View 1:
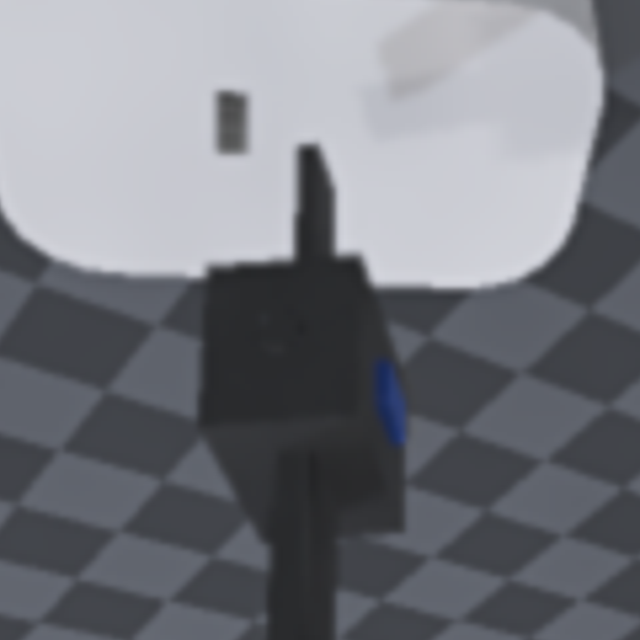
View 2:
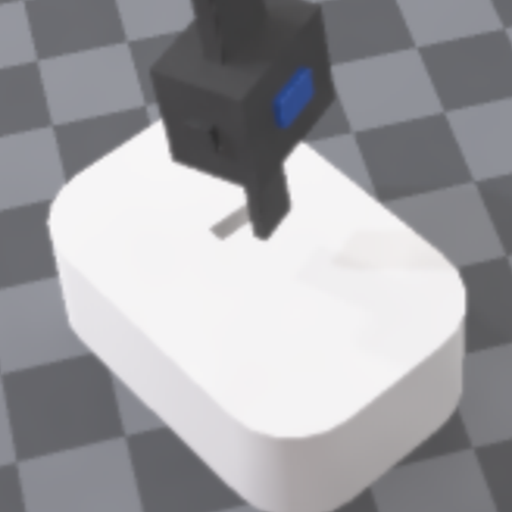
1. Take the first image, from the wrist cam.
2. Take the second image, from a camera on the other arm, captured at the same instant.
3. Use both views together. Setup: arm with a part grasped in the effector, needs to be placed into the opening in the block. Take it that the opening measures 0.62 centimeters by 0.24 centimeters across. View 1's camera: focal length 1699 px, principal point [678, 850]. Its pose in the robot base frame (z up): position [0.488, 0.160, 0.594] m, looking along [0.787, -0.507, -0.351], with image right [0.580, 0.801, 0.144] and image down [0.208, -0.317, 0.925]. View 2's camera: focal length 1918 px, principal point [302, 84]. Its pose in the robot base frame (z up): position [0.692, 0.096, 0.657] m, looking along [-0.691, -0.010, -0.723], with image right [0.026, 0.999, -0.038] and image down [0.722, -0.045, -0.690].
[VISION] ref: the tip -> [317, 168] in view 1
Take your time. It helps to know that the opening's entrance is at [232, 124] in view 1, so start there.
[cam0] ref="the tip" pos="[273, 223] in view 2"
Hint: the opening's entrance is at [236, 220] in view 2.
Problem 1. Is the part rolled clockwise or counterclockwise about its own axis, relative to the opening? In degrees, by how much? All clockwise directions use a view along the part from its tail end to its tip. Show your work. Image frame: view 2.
Across its tip, its midline runs from [267, 221] to [279, 225]
Matched to the opening, that would run from [268, 219] to [278, 227]
So it's rolled about 17° counterclockwise
=> 17° counterclockwise

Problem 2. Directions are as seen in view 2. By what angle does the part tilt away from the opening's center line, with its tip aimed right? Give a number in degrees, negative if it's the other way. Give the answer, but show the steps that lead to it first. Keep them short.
Tip at [273, 223]
30 mm back along its center line: [231, 14]
If it were straight, that would be at [257, 23]
The difference has a component of 25.6 px left
At about 10.44 px/mm, that's 25.6 / 10.44 = 2.5 mm
Its tail end leans asin(2.5 / 30) = 5° that way, so its tip points right
=> 5

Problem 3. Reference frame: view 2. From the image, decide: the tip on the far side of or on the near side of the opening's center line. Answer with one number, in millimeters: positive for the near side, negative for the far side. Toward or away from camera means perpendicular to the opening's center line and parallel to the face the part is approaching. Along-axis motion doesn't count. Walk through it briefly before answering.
View 2: tip at [273, 223], opening at [236, 220]
View 1: tip at [317, 168], opening at [232, 124]
Let g be the gap along the axis, d the offset away from view 2's camera, and s the offset to the right in view 2
s ≈ 4.0 mm
In view 2 it looks -0.7 mm out along the axis: 0.64 g + 0.77 d - 0.01 s = -0.7
In view 1 it looks 2.9 mm out along the axis: 0.71 g - 0.45 d - 0.54 s = 2.9
Solving: g = 4.3 mm, d = -4.4 mm
=> 4.4

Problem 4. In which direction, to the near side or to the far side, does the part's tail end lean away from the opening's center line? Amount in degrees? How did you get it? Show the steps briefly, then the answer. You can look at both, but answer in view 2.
If it were straight, the part would be seen about 40° from end-on
It's seen about 43° from end-on
Its tail end leans 43 - 40 = 3° to the far side, so its tip points to the near side
=> 3° to the far side

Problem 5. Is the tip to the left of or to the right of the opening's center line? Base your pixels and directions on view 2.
Right

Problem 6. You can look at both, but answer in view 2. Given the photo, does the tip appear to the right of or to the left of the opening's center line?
Right

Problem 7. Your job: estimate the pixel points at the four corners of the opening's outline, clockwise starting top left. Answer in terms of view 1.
[215, 90], [249, 92], [248, 156], [215, 154]

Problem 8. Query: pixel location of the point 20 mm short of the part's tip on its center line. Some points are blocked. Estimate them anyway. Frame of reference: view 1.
[310, 396]

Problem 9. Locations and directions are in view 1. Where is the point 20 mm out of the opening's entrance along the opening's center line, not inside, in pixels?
[247, 344]

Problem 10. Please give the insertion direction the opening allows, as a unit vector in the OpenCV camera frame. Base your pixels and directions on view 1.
[-0.14, -0.93, 0.35]

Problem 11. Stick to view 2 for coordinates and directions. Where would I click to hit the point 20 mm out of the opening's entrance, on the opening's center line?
[223, 95]

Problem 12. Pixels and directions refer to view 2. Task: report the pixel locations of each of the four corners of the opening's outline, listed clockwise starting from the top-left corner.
[207, 229], [250, 199], [264, 211], [221, 241]

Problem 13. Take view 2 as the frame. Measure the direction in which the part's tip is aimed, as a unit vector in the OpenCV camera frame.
[0.12, 0.72, 0.68]

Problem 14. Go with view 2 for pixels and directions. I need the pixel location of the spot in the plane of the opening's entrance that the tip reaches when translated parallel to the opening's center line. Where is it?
[275, 248]

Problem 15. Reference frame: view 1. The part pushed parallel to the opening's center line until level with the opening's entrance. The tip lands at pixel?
[313, 124]

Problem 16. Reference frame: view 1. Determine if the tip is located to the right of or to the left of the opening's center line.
Right

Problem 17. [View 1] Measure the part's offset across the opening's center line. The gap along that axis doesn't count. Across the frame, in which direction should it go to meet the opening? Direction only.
left
